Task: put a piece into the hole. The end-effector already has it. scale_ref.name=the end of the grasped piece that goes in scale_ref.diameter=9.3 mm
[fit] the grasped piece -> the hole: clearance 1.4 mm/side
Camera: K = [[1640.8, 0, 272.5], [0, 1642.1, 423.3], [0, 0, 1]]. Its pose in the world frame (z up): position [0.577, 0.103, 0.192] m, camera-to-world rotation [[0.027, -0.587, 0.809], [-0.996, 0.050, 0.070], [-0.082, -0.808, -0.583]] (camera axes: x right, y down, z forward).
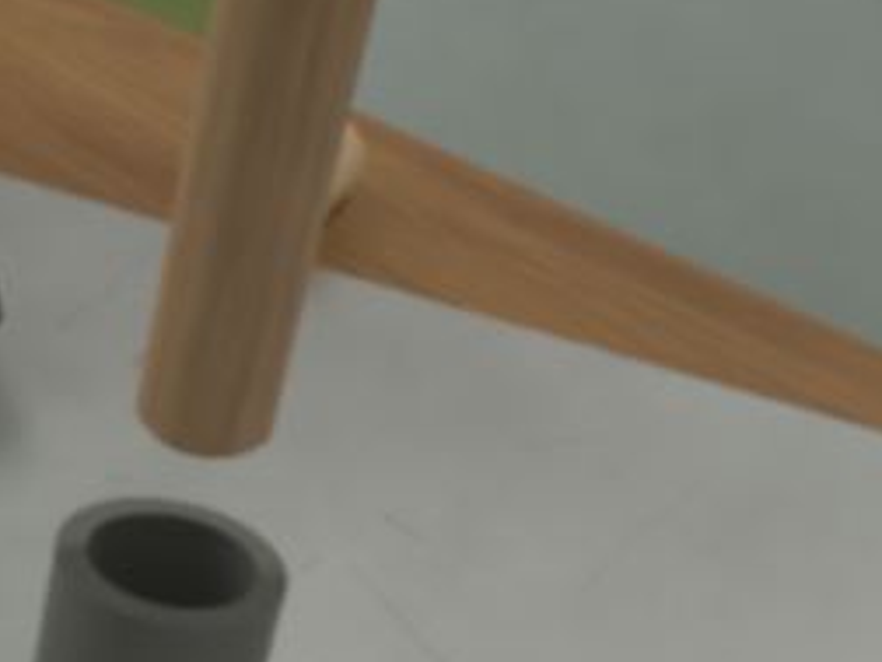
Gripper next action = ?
It's lined up and straight, so guide it straight in.

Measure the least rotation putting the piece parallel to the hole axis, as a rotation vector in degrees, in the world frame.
[0, 0, 0]

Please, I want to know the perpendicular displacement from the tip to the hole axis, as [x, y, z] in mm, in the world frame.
[0.0, 0.0, 0.0]

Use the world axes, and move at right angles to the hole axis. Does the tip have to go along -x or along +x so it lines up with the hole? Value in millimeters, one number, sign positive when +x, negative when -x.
0.0
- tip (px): (200, 432)
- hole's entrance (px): (172, 558)
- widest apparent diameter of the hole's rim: 175 px
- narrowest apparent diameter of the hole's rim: 92 px
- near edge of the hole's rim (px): (162, 606)
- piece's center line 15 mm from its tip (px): (246, 223)
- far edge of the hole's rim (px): (182, 516)
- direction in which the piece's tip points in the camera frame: [-0.21, 0.87, 0.44]
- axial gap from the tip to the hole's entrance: 10.1 mm
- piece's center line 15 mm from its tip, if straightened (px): (246, 223)
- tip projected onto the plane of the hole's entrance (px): (172, 558)
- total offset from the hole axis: 0.0 mm
